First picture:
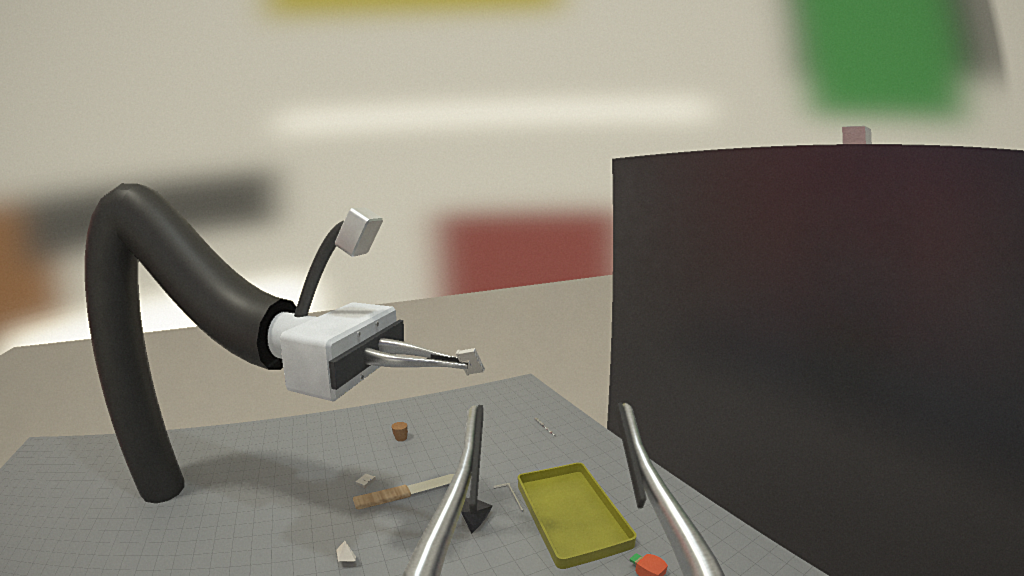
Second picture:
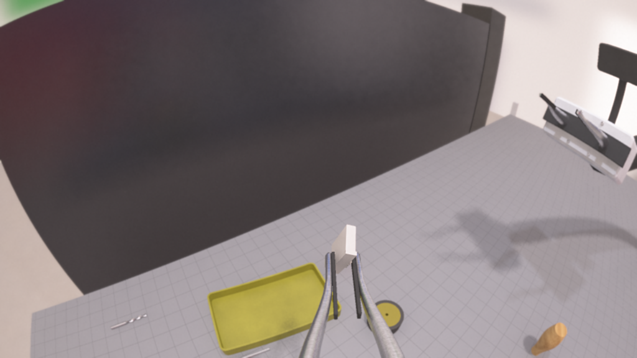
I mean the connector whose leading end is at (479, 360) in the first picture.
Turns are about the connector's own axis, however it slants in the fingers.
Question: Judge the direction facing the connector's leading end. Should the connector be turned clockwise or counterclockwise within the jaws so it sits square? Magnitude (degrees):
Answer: 17° clockwise
